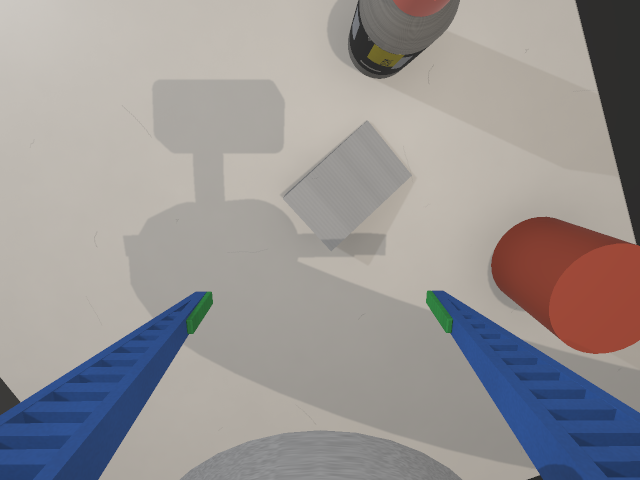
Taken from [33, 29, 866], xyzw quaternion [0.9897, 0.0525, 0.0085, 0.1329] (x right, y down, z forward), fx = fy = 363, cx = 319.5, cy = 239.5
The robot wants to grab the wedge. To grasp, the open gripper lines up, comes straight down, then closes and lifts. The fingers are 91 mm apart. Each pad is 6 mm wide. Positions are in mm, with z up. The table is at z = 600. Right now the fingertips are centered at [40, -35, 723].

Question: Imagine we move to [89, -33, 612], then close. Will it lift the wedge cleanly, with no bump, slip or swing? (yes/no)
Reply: no

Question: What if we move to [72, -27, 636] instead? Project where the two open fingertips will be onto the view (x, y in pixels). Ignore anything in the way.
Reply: [300, 236] and [438, 236]

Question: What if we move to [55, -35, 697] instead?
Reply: [258, 278] and [440, 277]

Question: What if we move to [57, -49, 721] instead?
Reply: [251, 327] and [455, 326]

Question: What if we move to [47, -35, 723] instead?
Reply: [228, 300] and [441, 299]

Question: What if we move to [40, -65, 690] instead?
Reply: [228, 322] and [398, 321]

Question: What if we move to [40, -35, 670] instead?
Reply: [239, 258] and [399, 257]

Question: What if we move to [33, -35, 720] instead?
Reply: [197, 293] and [407, 292]

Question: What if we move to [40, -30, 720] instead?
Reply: [215, 284] and [425, 283]
